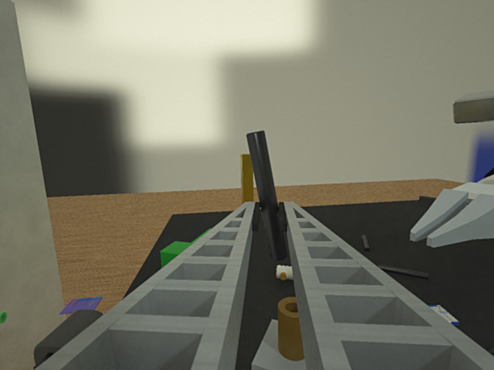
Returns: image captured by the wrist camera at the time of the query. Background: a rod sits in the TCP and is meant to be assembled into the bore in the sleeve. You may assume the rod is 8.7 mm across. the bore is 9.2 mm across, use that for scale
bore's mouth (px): [293, 306]
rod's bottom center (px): [278, 256]
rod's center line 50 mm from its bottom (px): [260, 161]
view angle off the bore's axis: 55°
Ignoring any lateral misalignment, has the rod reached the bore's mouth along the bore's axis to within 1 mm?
no
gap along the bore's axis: 33.5 mm
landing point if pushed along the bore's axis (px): [279, 315]
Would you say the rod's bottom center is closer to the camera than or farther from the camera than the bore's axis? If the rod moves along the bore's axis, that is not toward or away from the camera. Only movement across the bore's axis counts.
closer
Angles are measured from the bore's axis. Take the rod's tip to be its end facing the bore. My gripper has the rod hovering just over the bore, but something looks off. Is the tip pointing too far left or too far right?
Too far right.
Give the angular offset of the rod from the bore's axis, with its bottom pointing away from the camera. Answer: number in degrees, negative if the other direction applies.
+5
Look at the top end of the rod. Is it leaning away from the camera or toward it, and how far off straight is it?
Toward the camera, 5 degrees
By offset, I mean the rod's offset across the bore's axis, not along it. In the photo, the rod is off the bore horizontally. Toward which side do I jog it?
The right side
